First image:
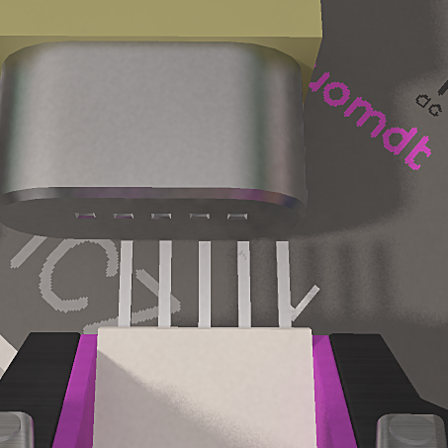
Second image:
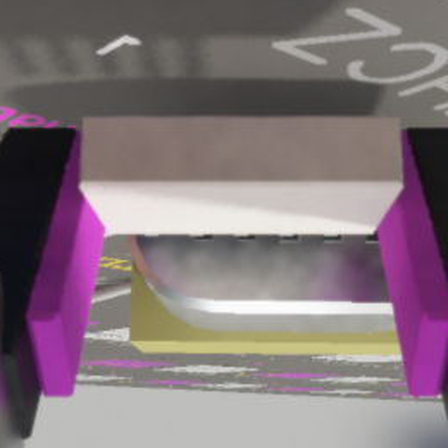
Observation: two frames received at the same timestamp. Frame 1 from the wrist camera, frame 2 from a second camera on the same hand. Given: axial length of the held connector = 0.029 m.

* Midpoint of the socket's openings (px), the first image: (161, 216)
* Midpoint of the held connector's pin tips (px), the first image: (204, 242)
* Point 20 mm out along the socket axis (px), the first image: (158, 371)
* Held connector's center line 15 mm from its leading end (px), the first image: (204, 360)
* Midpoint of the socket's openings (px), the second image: (289, 231)
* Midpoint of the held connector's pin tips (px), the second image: (241, 229)
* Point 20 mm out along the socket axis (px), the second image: (301, 185)
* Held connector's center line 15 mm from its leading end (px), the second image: (241, 195)
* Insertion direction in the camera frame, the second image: [0.00, 0.29, 0.96]
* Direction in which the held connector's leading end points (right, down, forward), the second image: [0.00, 0.29, 0.96]
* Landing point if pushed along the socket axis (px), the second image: (241, 236)
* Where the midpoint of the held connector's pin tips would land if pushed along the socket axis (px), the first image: (204, 215)

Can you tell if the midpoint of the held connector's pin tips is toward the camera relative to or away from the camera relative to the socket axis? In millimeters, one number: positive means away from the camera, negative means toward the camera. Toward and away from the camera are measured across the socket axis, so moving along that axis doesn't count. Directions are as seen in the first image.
-0.7

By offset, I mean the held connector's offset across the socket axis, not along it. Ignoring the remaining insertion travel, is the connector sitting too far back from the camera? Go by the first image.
No.
